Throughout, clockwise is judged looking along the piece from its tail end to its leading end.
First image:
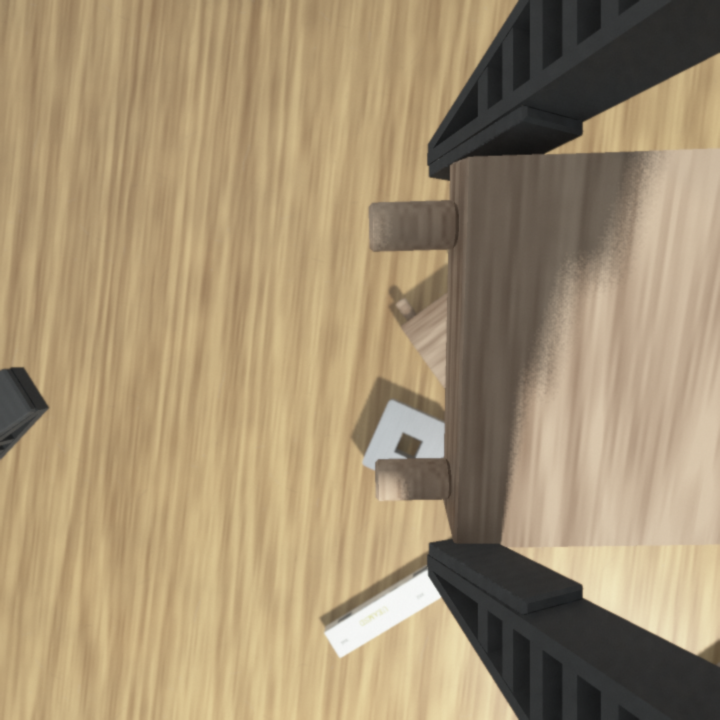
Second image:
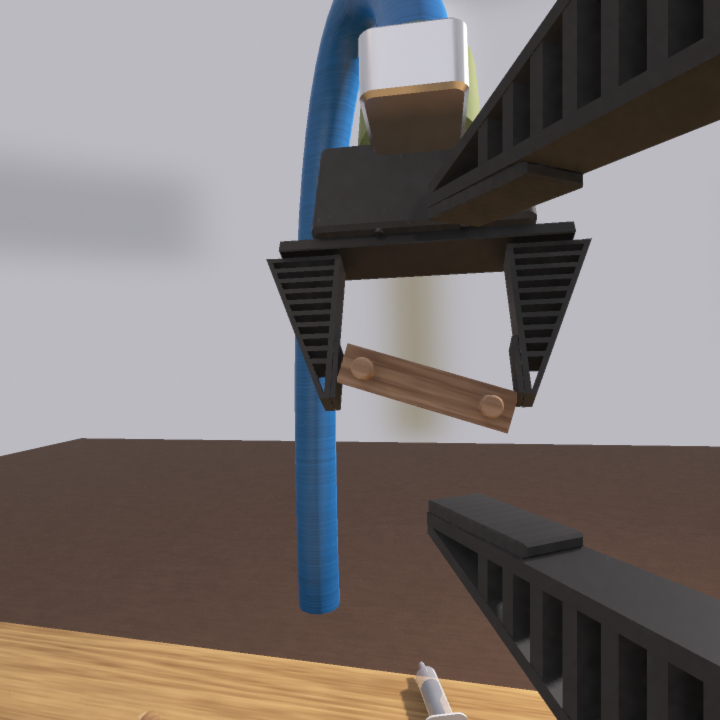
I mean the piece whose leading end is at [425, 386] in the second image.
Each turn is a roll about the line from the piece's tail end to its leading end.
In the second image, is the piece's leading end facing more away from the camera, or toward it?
Toward
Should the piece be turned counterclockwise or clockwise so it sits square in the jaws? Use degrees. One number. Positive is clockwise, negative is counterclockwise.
18.0
